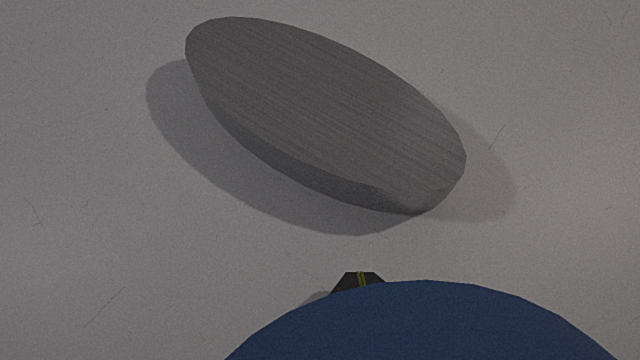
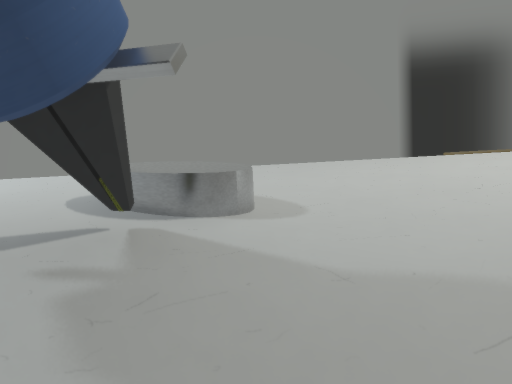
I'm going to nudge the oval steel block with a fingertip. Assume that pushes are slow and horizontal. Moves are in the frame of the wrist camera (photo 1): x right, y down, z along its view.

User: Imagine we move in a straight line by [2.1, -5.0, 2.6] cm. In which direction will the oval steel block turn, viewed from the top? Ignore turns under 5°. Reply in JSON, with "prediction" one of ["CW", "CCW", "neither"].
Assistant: {"prediction": "CCW"}
